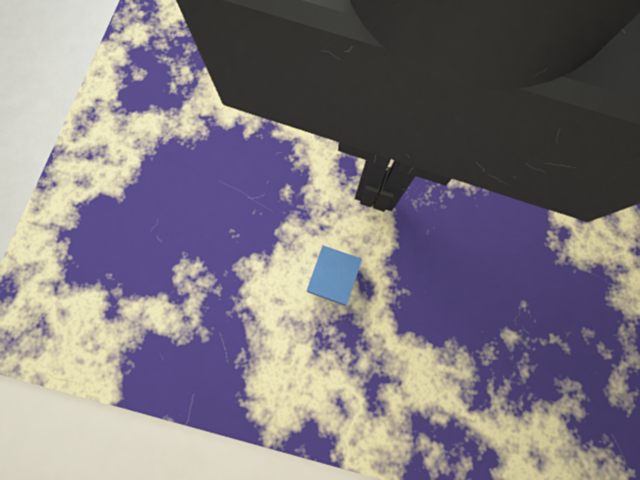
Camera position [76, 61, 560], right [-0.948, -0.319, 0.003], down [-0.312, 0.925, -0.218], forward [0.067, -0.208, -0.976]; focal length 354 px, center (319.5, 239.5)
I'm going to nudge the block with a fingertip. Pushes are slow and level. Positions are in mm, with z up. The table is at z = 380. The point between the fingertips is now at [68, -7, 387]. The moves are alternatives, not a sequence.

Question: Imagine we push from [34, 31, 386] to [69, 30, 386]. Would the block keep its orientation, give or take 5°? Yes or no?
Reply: No

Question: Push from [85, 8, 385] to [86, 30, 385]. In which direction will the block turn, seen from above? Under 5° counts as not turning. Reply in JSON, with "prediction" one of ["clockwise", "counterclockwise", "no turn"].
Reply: {"prediction": "counterclockwise"}

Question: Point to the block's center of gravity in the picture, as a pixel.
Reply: [334, 275]
